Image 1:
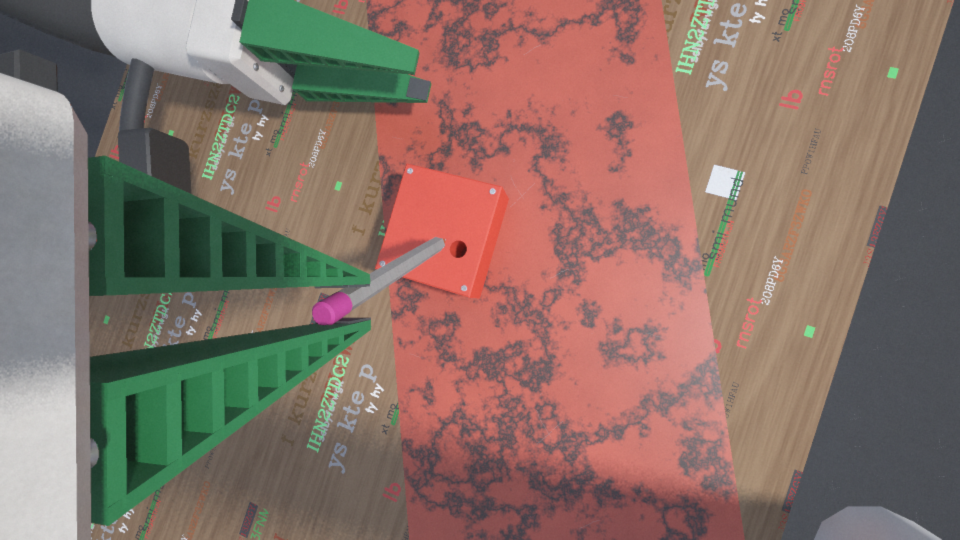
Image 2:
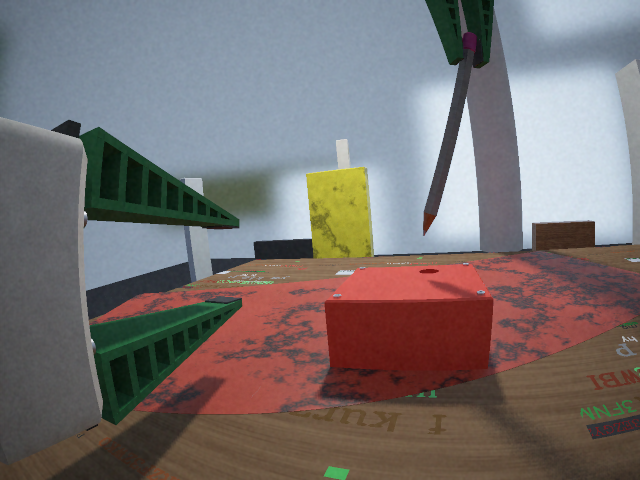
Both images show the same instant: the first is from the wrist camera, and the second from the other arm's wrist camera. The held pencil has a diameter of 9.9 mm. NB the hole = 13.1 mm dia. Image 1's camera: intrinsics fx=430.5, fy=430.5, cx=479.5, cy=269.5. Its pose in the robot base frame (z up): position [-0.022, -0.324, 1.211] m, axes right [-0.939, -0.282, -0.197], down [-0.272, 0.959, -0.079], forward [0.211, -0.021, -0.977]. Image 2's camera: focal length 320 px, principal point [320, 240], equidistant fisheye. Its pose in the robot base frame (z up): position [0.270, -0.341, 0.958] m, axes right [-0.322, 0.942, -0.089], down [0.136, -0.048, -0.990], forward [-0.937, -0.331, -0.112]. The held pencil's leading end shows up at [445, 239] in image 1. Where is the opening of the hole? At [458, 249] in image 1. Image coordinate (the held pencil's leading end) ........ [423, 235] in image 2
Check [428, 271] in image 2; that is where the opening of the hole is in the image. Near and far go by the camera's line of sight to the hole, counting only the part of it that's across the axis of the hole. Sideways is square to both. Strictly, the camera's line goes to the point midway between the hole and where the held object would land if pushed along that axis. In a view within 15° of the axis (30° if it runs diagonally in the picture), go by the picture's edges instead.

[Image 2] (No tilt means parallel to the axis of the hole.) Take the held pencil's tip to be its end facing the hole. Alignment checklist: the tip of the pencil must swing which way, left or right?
right

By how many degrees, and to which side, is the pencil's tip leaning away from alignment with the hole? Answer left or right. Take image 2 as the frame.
20 degrees, left

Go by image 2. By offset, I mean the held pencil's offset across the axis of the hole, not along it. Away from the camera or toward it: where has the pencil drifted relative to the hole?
Toward it

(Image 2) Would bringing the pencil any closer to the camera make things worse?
Yes
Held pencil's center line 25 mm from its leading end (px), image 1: [432, 247]
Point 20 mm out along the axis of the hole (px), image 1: [451, 245]
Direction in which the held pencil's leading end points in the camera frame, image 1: [0.25, -0.27, 0.93]
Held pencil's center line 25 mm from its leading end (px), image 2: [434, 197]
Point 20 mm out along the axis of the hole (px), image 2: [427, 240]
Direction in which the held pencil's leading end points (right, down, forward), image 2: [-0.25, 0.95, 0.19]
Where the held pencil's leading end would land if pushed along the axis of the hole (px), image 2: [424, 272]
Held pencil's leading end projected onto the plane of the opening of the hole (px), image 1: [454, 244]
